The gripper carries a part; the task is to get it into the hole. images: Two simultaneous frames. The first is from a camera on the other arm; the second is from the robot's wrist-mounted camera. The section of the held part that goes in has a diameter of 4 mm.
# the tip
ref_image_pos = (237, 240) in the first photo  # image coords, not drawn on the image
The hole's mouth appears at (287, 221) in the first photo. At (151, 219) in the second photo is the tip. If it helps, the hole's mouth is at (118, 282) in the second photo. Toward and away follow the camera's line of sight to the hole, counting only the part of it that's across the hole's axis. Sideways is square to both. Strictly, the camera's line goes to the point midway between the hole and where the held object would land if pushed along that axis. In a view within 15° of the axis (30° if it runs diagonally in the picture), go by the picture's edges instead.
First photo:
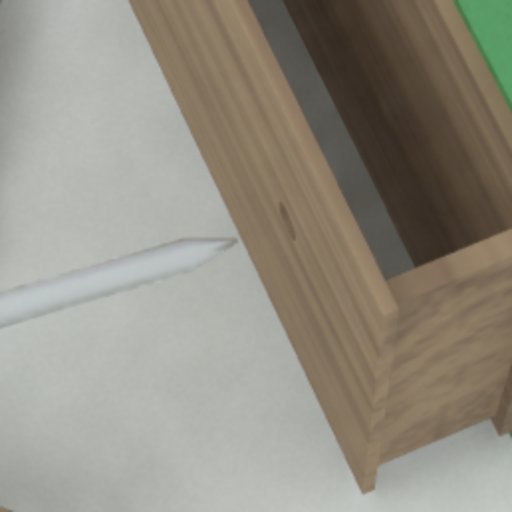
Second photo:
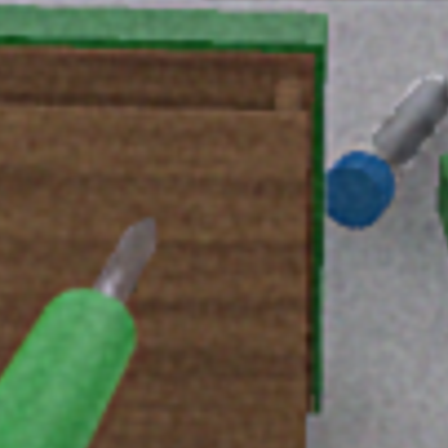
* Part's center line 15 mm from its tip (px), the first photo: (114, 276)
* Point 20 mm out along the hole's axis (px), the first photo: (139, 281)
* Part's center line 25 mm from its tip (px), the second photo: (104, 303)
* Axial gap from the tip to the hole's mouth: 9 mm
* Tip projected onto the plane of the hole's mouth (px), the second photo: (161, 187)
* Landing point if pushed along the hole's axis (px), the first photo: (309, 211)
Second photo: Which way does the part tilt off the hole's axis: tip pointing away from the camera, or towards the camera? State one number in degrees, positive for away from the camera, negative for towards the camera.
5
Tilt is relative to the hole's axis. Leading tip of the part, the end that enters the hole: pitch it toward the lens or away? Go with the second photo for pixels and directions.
Toward the lens
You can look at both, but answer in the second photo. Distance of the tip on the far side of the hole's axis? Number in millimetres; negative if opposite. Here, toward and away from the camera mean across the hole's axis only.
-16
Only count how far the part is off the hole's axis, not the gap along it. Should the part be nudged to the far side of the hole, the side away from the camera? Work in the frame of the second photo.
Yes
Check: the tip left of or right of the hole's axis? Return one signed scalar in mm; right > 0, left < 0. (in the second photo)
2
